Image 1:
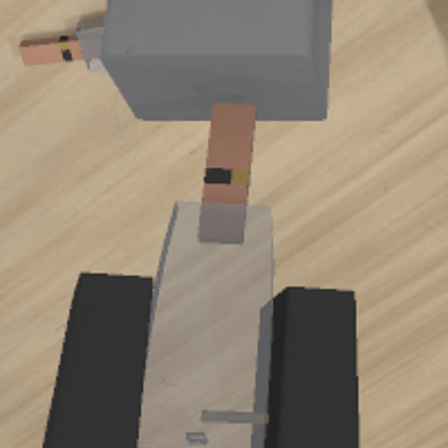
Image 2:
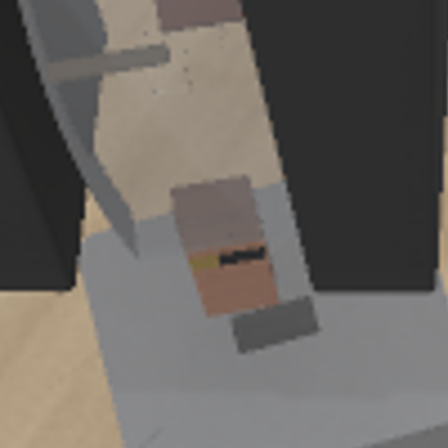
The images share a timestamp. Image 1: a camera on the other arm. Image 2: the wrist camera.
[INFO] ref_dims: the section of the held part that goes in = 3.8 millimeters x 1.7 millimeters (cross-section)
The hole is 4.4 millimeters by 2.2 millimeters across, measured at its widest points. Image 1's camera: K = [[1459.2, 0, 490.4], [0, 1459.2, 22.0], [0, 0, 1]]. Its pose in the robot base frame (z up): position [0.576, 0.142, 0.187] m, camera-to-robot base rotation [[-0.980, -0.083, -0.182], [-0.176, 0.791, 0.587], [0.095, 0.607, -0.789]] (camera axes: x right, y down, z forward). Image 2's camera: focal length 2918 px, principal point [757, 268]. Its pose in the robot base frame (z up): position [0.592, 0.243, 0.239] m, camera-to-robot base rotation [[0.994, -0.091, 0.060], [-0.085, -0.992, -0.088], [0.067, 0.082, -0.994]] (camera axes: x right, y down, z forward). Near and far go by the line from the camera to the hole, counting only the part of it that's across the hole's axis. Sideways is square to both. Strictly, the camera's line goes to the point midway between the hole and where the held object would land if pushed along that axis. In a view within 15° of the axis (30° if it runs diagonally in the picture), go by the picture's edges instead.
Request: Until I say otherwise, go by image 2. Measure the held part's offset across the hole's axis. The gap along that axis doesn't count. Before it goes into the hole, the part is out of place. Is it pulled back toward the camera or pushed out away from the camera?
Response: Pushed out

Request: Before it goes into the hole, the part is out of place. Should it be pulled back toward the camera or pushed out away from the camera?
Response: Pulled back

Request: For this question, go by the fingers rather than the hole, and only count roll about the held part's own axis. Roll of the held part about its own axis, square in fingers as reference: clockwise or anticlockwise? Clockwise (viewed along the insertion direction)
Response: anticlockwise

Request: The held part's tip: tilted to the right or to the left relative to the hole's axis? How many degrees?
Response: 1 degree left

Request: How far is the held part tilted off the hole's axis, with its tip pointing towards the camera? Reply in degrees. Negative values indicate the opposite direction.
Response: -1

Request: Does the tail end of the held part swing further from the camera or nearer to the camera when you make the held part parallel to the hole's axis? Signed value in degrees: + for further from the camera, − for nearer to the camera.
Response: 1

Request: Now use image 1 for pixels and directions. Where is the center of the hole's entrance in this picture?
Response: [219, 89]

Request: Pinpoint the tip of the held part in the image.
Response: [235, 107]

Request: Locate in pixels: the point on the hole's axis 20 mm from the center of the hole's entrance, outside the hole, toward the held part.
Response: [200, 309]

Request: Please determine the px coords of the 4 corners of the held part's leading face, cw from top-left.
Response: [213, 102], [255, 105], [256, 111], [214, 109]

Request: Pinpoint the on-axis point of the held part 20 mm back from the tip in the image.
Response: [211, 325]

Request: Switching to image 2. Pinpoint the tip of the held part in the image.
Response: [241, 297]

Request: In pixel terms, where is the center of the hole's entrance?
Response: [274, 324]

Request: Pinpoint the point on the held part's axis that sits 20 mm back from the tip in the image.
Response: [191, 129]

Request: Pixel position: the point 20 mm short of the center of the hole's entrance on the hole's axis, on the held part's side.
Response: [217, 159]

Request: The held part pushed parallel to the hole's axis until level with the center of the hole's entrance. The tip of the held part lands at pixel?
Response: [244, 305]

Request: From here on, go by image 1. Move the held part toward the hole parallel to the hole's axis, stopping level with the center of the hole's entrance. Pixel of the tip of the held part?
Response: [235, 96]

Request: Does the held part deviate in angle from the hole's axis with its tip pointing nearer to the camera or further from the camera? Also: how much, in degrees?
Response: 0 degrees
